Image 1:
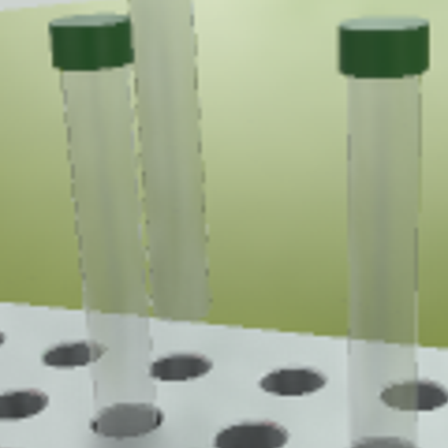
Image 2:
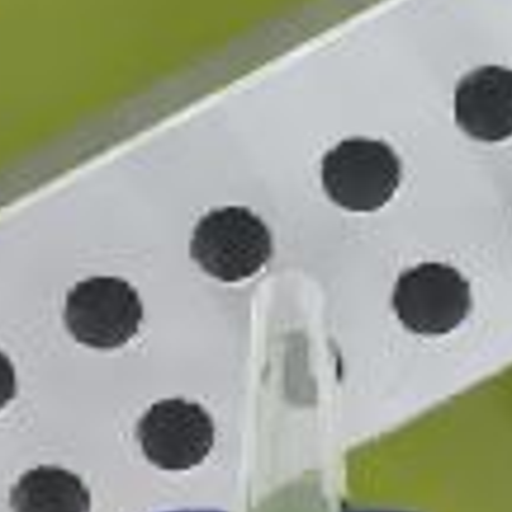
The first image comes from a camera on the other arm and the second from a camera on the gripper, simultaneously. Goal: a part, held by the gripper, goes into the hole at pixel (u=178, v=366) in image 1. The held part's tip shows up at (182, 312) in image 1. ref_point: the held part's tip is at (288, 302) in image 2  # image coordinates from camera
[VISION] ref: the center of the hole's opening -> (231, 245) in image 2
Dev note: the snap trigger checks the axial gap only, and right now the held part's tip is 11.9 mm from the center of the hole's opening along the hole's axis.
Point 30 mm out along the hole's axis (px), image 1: (164, 175)
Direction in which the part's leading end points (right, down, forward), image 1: [0.05, 0.92, 0.39]
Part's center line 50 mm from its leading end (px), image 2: (287, 460)
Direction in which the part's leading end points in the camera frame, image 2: [0.00, -0.15, 0.99]
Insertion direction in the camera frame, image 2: [0.00, -0.15, 0.99]
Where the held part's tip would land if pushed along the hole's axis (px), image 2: (288, 275)
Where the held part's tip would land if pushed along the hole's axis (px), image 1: (187, 388)

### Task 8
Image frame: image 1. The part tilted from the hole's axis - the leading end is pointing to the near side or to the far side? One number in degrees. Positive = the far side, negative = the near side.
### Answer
0

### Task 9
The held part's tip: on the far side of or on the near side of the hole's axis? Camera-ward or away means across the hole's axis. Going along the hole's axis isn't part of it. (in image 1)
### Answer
Near side

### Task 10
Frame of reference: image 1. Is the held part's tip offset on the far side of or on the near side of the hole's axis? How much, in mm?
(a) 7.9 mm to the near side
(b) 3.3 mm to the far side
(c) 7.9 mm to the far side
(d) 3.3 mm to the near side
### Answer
a

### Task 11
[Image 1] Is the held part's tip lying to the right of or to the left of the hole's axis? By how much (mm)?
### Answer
Right, 1.1 mm

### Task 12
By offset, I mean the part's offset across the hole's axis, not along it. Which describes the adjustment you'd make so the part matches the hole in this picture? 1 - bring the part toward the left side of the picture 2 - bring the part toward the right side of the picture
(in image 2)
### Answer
1

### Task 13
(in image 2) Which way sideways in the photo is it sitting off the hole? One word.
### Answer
right
